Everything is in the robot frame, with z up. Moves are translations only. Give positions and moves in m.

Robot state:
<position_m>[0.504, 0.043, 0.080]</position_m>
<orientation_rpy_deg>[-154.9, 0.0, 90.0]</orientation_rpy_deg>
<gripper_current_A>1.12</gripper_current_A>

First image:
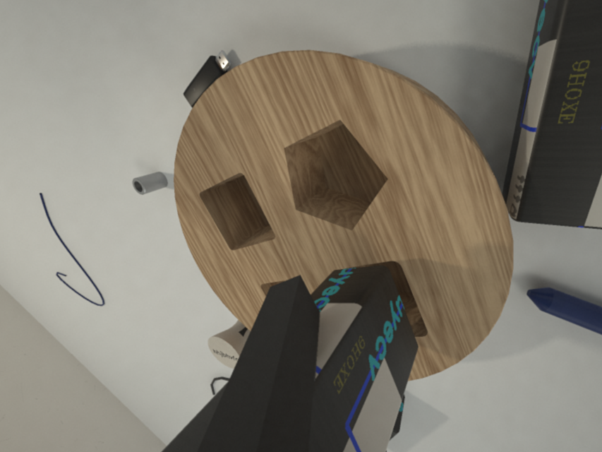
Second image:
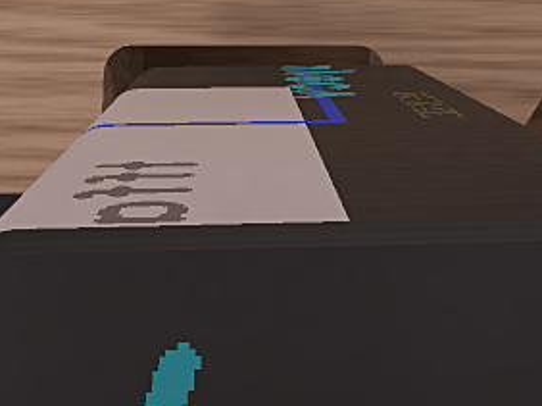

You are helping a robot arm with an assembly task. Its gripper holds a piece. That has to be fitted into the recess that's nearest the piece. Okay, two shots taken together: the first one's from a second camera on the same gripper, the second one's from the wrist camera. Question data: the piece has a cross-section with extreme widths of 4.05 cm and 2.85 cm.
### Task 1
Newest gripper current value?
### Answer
1.12 A
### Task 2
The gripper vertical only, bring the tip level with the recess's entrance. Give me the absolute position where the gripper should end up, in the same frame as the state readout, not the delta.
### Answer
[0.504, 0.043, 0.069]
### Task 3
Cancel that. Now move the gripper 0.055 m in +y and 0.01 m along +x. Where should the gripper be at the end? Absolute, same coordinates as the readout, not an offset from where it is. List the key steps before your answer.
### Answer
Now at [0.504, 0.043, 0.080]
Move by [0.010, 0.055, 0.000]
x: 0.504 + 0.010 = 0.514
y: 0.043 + 0.055 = 0.098
z: 0.080 + 0.000 = 0.080
Answer: [0.514, 0.098, 0.080]
